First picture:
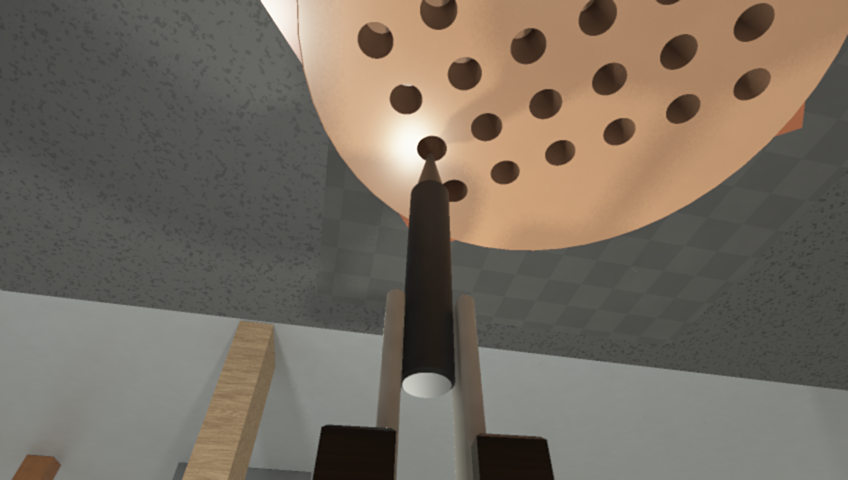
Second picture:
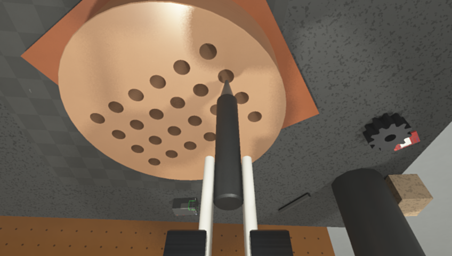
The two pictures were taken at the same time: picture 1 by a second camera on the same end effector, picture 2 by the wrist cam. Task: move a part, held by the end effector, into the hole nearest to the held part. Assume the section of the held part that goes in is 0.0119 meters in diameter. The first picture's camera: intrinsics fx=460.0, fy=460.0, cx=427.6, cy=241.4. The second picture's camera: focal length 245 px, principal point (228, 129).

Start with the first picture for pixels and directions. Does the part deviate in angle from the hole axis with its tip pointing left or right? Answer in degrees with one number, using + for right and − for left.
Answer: 1
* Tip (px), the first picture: (430, 155)
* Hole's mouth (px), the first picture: (431, 148)
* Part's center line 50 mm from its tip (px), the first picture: (429, 236)
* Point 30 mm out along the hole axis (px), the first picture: (432, 191)
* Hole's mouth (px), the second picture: (225, 76)
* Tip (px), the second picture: (226, 81)
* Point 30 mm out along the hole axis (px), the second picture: (225, 99)
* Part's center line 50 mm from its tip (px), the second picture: (227, 123)
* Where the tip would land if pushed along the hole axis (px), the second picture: (226, 77)
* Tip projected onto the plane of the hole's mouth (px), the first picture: (430, 148)

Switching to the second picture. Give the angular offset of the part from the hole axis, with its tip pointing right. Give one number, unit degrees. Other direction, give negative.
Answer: -1

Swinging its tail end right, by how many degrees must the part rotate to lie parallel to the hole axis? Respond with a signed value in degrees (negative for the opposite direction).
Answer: -1
